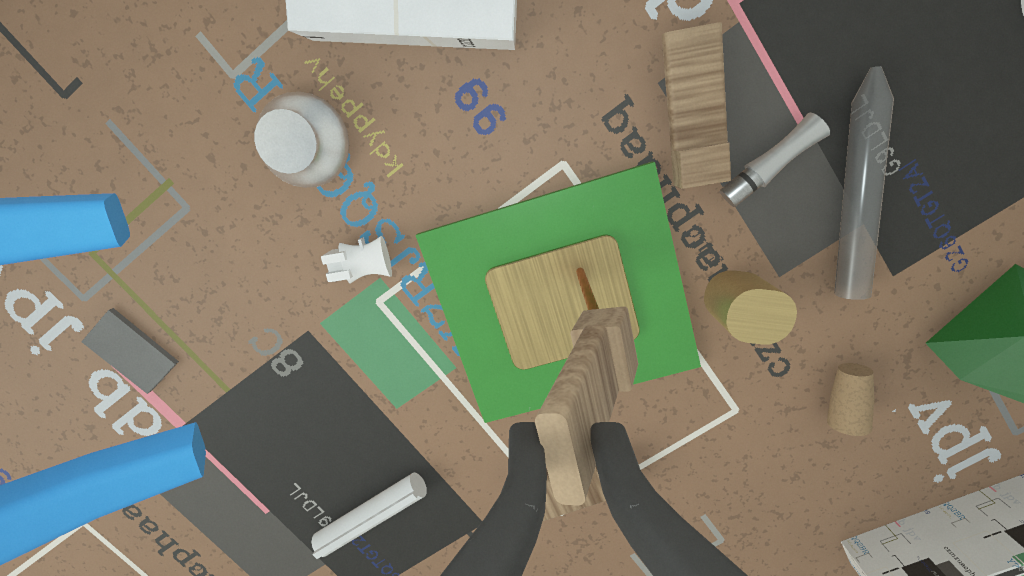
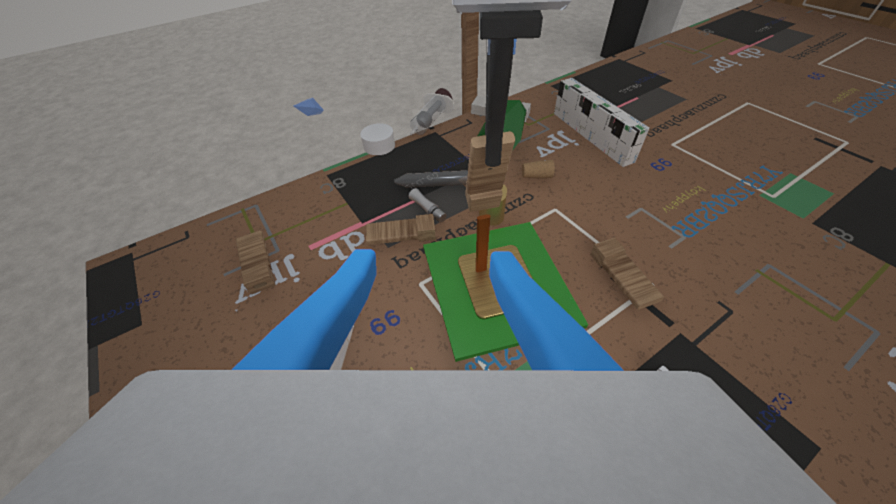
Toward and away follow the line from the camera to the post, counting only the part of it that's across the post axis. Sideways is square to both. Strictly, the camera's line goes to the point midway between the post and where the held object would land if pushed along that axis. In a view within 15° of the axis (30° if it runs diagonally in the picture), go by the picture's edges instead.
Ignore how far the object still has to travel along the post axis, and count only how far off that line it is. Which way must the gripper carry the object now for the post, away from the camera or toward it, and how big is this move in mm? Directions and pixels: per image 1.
Away from the camera, 1 mm.
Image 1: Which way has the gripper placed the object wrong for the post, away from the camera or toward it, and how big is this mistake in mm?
Toward the camera, 1 mm.
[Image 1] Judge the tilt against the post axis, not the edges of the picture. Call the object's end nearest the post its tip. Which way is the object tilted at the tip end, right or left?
Right
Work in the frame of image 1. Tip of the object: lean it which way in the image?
Left
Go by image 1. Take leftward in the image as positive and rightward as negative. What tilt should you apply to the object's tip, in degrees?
18°
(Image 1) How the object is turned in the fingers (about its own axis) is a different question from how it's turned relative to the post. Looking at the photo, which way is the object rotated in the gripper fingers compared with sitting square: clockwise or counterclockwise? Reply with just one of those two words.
counterclockwise
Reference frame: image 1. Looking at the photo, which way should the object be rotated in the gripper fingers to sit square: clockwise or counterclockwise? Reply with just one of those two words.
clockwise
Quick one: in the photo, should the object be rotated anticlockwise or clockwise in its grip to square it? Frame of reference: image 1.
It should be rotated clockwise in its grip.
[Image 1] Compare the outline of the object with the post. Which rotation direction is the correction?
Counterclockwise
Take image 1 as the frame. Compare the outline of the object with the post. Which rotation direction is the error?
Clockwise
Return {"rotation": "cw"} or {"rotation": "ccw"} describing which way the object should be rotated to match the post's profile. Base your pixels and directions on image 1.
{"rotation": "ccw"}
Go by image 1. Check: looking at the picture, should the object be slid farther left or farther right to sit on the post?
Farther left
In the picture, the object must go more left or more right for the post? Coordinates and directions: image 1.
More left
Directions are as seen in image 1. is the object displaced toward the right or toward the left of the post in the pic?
toward the right
